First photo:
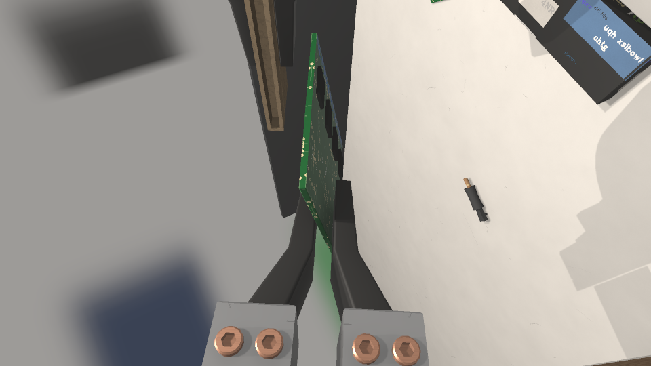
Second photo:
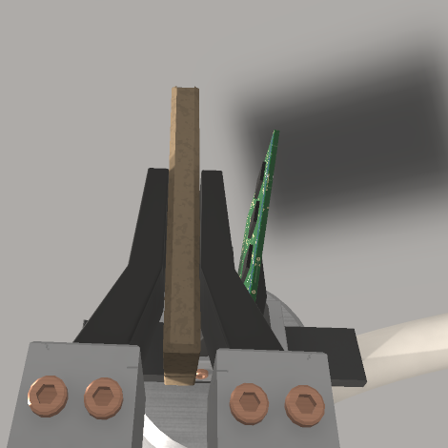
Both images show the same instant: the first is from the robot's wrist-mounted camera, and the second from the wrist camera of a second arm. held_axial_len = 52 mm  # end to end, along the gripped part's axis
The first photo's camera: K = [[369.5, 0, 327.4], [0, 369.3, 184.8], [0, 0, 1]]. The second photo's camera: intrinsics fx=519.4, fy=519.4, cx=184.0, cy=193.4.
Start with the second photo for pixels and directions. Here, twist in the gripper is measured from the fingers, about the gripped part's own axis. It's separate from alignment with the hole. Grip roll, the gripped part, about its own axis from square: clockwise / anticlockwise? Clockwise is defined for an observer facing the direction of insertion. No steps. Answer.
Anticlockwise
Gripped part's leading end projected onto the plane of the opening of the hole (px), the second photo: (265, 213)

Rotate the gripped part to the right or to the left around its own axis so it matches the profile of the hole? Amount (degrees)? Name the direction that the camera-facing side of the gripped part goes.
11° right

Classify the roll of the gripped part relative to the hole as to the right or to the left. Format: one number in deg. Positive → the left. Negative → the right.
11
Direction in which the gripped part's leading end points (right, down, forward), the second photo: [0.05, -0.53, -0.85]

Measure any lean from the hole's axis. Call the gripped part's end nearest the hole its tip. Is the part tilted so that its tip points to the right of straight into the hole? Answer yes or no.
yes

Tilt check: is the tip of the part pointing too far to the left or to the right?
right
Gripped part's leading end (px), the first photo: (330, 99)
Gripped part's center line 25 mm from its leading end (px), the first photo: (327, 157)
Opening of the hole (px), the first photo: (267, 72)

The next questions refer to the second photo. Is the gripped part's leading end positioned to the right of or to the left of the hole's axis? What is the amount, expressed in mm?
18.6 mm right

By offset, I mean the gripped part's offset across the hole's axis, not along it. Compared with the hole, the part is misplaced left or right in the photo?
Right

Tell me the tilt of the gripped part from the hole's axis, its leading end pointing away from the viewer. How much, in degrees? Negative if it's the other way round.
0

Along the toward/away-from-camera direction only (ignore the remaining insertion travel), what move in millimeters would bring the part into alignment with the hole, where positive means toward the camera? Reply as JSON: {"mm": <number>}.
{"mm": 15.3}
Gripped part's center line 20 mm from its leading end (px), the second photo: (252, 248)
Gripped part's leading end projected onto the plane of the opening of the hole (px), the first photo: (330, 98)
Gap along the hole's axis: 0.2 mm
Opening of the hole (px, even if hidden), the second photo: (181, 252)
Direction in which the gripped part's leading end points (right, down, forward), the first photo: [0.03, -0.88, 0.48]
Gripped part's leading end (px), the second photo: (264, 214)
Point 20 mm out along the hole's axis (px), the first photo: (261, 120)
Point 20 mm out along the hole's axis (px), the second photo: (180, 284)

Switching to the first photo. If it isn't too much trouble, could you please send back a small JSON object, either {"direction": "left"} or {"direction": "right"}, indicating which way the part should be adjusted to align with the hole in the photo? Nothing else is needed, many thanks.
{"direction": "left"}

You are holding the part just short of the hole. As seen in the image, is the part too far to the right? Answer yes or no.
Yes
